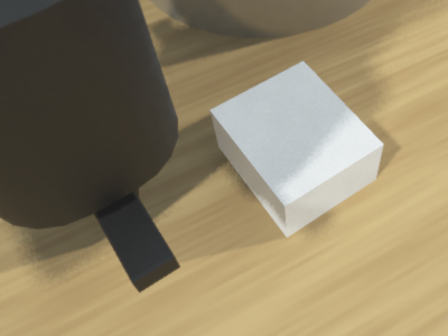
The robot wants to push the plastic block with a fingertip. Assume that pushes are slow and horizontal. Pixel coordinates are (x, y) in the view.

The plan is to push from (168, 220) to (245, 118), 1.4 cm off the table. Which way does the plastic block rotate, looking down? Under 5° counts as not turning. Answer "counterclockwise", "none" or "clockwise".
clockwise
